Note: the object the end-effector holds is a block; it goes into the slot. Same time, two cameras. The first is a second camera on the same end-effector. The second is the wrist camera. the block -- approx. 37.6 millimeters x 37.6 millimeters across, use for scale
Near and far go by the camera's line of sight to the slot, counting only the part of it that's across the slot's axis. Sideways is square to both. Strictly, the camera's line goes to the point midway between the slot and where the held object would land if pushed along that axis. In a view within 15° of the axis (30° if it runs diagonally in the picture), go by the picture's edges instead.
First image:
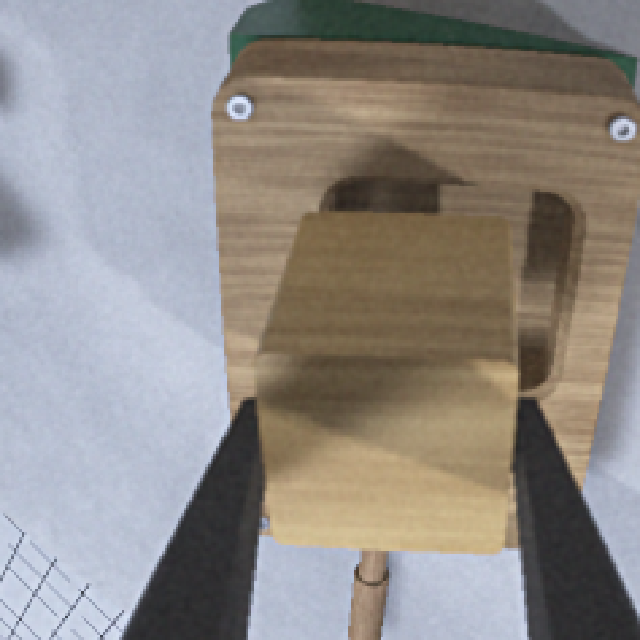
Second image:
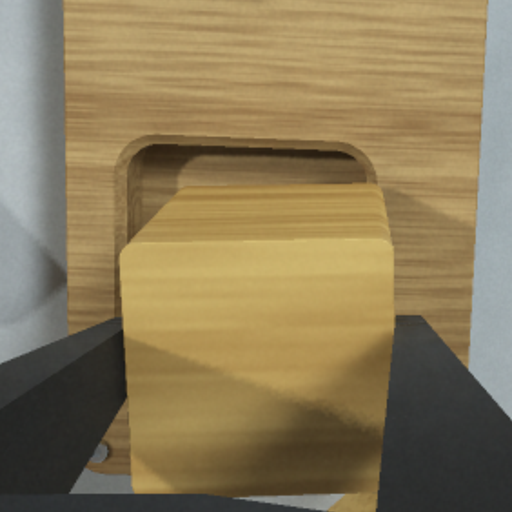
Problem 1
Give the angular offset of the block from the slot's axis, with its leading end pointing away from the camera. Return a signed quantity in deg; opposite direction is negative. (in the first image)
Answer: +1

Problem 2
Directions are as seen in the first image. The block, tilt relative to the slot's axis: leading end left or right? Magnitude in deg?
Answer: 2° right

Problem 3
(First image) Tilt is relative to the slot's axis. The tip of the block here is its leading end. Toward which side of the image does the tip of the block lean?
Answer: Right

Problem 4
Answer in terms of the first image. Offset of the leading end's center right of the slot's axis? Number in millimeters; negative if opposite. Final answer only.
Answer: -7.8

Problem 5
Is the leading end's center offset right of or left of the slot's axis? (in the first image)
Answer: Left

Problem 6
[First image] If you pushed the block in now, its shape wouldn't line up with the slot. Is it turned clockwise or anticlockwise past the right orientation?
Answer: It's turned anticlockwise past it.

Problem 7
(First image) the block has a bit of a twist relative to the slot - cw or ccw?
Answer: ccw

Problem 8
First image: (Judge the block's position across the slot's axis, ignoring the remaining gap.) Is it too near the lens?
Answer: Yes
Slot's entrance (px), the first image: [446, 297]
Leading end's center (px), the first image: [405, 304]
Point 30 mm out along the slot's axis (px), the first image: [448, 389]
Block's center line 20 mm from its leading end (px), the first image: [397, 364]
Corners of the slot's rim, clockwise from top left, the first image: [329, 183], [580, 198], [549, 398], [328, 386]
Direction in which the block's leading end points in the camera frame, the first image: [0.06, -0.62, 0.78]
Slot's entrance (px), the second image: [244, 267]
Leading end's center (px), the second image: [282, 284]
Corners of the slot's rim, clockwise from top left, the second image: [124, 143], [368, 153], [359, 384], [125, 377]
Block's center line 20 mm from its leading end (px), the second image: [274, 316]
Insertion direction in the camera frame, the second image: [-0.03, -0.16, 0.99]
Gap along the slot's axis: 6.0 mm
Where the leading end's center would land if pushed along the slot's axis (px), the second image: [286, 276]
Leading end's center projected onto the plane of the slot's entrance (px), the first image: [406, 287]
